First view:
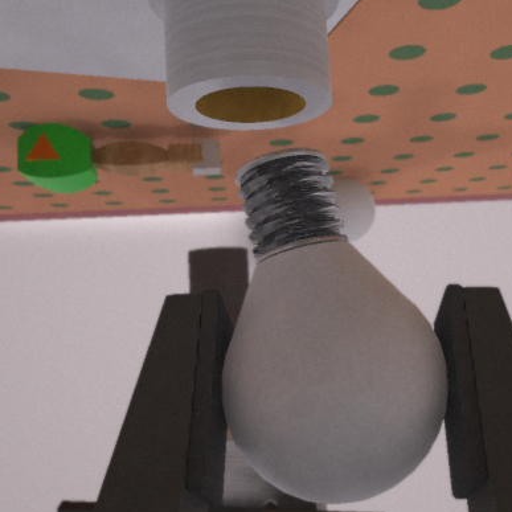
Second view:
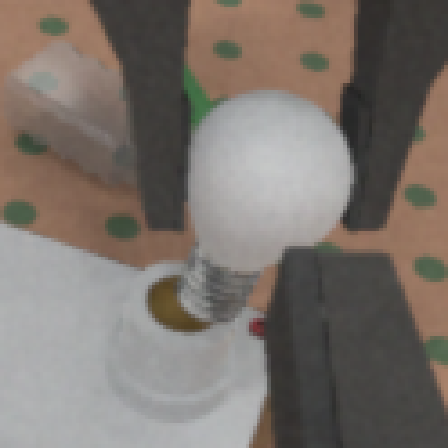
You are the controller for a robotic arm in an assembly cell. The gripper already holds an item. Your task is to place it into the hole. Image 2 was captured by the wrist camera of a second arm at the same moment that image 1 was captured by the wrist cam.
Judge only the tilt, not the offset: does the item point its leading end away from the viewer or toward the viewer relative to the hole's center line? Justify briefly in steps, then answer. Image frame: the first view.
If it were straight, the item would be seen about 77° from end-on
It's seen about 70° from end-on
Its back end leans 77 - 70 = 7° toward the viewer, so its leading end points away from the viewer
So: Away
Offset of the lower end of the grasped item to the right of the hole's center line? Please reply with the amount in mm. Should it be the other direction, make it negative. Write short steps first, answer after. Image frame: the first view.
Leading end at [280, 166], hole at [251, 106]
Gap along the axis ≈ 7.5 mm
Pushed straight in, it lands at [277, 116]
Its miss has a component of 25.9 px to the right
Scale that way ≈ 7.03 px/mm
Offset = 25.9 / 7.03 = 3.7 mm
So: 3.7
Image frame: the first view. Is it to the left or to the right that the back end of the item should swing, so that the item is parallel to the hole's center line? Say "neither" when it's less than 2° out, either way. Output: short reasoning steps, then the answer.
Leading end at [280, 166]
30 mm back along its center line: [331, 370]
If it were straight, that would be at [292, 375]
The difference has a component of 38.1 px to the right
At about 7.27 px/mm, that's 38.1 / 7.27 = 5.2 mm
Its back end leans asin(5.2 / 30) = 10° that way, so its leading end points to the left
So: Left
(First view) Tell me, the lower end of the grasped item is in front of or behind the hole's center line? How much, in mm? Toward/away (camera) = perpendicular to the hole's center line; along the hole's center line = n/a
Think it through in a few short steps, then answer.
The first view: leading end at [280, 166], hole at [251, 106]
The second view: leading end at [208, 299], hole at [183, 303]
Let g be the gap along the axis, d the offset away from the first view's camera, and s the offset to the right in the first view
s ≈ 3.7 mm
In the first view it looks 8.7 mm out along the axis: 0.95 g + 0.32 d - 0.01 s = 8.7
In the second view it looks 1.9 mm out along the axis: 0.66 g - 0.74 d + 0.14 s = 1.9
Solving: g = 7.6 mm, d = 4.9 mm
So: Behind, 4.9 mm
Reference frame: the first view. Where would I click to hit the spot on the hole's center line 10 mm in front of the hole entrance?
[254, 176]
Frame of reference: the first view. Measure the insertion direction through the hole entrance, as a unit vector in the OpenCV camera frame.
[-0.07, -0.99, 0.12]
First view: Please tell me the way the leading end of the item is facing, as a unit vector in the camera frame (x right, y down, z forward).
[-0.25, -0.94, 0.22]
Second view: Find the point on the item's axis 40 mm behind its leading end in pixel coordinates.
[283, 138]
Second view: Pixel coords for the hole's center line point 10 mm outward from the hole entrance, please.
[190, 270]
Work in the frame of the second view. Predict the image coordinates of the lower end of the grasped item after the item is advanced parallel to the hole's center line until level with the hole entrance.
[201, 324]
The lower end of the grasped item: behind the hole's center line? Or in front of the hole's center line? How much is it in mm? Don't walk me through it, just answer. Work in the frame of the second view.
In front, 4.0 mm
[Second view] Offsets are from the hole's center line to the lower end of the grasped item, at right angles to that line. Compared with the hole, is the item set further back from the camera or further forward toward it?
Further forward
